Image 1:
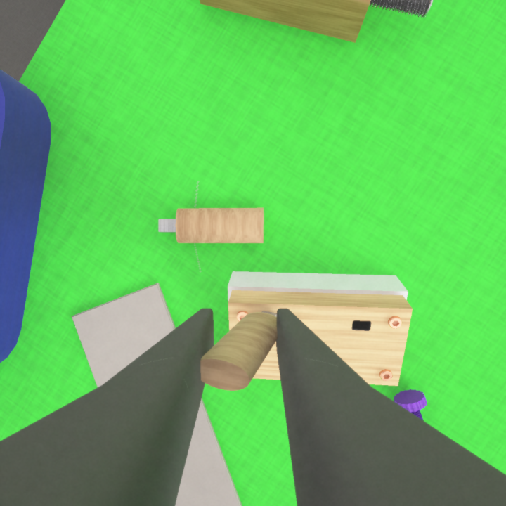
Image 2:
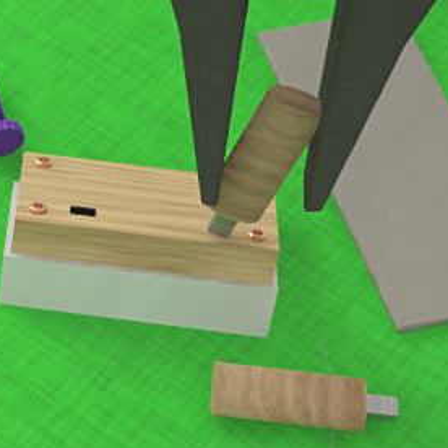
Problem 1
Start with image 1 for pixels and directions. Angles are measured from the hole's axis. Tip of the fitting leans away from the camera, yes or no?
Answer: Yes
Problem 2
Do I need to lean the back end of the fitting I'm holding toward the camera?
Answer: No.
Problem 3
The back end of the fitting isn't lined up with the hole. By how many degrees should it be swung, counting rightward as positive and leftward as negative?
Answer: +11°
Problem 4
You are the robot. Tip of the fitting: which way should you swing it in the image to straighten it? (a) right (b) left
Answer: b
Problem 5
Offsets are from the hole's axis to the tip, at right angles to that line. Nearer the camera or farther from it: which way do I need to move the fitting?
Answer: Farther from it.
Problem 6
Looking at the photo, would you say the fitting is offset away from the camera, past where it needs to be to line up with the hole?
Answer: No
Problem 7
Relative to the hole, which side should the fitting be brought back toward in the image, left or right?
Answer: Right
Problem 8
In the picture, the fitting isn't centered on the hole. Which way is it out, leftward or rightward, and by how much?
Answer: Leftward, 32.6 mm
